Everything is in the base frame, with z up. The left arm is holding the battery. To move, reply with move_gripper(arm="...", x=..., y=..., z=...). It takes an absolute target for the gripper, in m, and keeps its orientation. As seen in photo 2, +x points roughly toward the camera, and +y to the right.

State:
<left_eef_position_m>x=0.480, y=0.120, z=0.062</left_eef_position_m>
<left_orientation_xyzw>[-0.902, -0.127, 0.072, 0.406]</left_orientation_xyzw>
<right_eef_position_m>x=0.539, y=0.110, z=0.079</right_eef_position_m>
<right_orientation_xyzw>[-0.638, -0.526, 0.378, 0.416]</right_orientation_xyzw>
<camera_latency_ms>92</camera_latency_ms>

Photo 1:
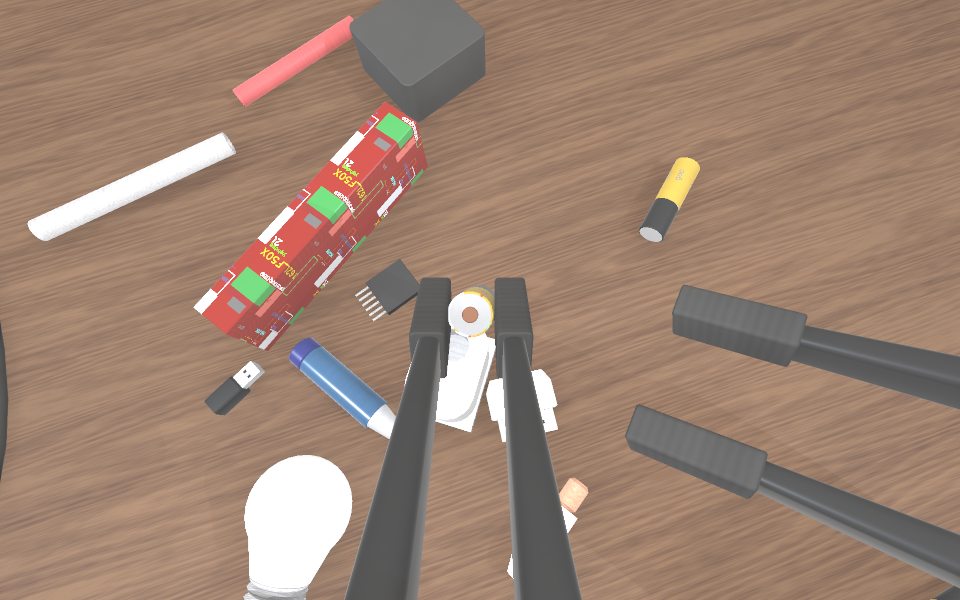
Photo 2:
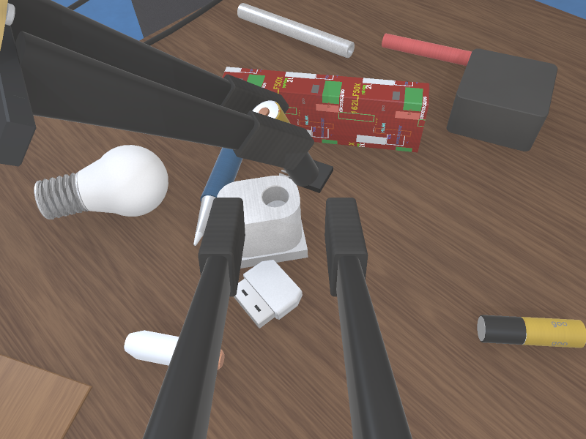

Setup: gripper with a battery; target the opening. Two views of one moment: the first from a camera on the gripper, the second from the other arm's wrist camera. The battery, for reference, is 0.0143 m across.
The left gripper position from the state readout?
x=0.480, y=0.120, z=0.062

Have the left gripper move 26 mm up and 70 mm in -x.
move_gripper(arm="left", x=0.410, y=0.120, z=0.088)

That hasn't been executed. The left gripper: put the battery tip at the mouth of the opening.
move_gripper(arm="left", x=0.471, y=0.104, z=0.038)

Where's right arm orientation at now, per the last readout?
[-0.638, -0.526, 0.378, 0.416]
